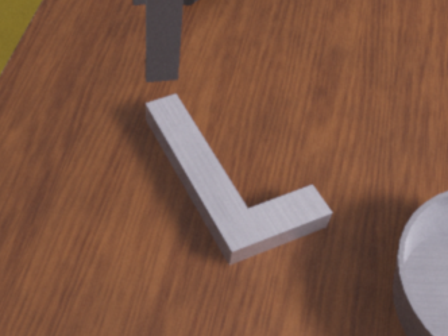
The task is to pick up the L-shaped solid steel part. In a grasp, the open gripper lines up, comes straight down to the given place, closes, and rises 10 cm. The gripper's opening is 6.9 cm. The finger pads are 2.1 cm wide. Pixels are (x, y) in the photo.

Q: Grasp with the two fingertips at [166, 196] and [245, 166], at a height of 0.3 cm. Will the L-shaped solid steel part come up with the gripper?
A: Yes
